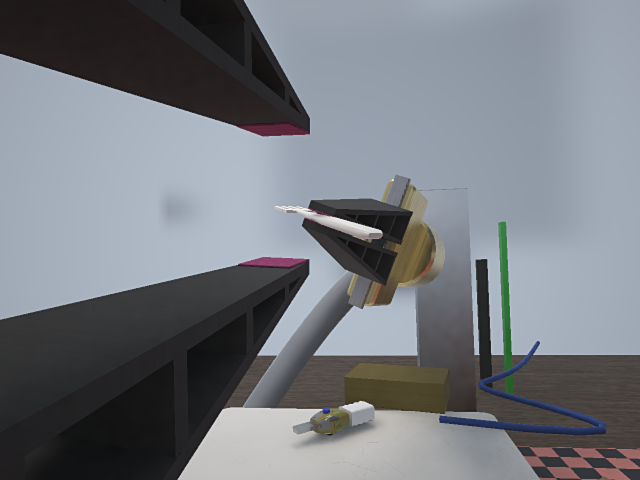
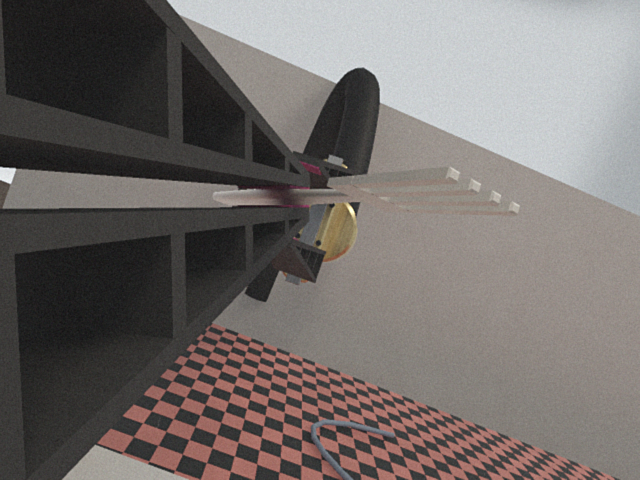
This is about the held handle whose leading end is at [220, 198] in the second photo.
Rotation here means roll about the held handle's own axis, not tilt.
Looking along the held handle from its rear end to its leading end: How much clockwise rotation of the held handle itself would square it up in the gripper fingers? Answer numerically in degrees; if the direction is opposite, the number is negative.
-19
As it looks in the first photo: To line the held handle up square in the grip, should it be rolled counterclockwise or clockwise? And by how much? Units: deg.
19° clockwise
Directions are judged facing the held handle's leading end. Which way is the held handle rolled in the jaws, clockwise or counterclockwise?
counterclockwise
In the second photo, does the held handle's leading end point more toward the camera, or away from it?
away
